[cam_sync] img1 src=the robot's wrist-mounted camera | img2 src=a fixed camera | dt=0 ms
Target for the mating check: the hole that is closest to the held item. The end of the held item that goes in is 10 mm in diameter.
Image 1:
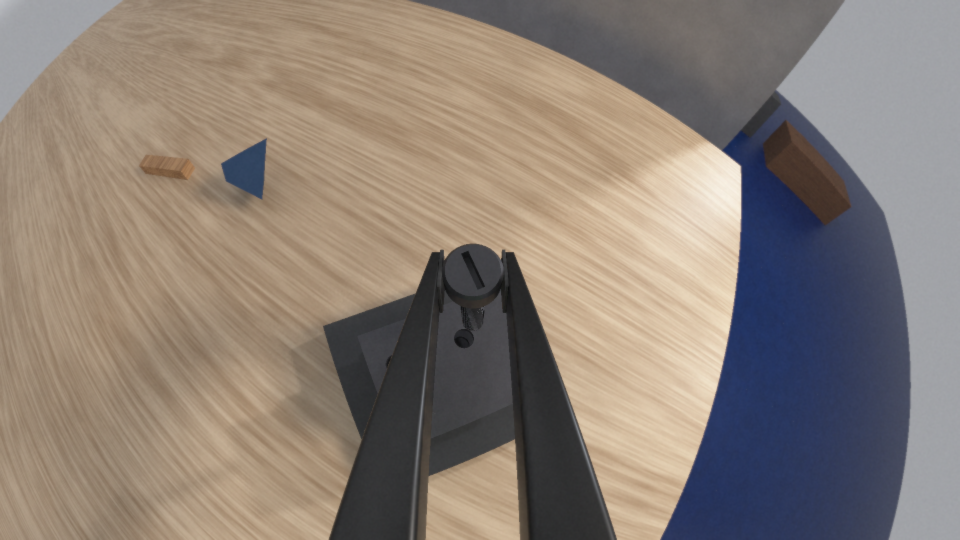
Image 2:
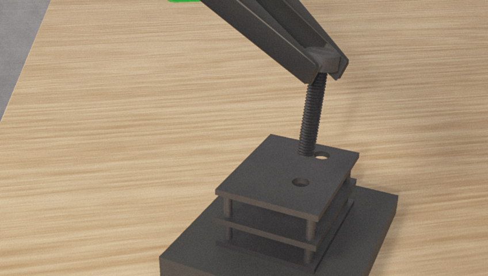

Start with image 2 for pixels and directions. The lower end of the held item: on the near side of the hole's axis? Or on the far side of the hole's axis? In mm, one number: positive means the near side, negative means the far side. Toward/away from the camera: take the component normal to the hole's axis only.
4.2

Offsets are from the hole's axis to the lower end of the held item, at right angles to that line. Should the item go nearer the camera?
No

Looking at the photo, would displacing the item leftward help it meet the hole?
Yes

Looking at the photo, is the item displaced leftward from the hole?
No

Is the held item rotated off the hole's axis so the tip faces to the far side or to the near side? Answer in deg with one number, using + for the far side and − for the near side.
-5

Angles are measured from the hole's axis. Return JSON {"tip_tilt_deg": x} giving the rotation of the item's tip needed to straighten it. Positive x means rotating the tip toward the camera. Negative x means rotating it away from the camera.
{"tip_tilt_deg": -5}

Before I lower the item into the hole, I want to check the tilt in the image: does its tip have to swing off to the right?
Yes

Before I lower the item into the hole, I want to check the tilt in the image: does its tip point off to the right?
No
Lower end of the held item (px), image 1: (472, 321)
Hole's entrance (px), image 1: (464, 338)
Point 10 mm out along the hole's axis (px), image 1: (466, 334)
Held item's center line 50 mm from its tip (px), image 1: (472, 280)
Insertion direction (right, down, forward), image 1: [-0.13, 0.39, 0.91]
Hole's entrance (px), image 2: (300, 182)
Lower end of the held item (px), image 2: (305, 154)
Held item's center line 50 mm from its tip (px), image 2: (319, 67)
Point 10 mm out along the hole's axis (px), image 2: (301, 167)
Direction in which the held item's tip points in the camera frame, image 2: [-0.11, 0.92, 0.37]
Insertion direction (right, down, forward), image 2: [-0.01, 0.90, 0.45]
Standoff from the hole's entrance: 20.4 mm
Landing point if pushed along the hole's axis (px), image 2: (303, 186)
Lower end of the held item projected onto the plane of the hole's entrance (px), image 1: (467, 331)

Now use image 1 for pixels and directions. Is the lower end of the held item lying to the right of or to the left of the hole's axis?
Right

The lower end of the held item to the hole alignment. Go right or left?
Left

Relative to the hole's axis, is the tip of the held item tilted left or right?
Right
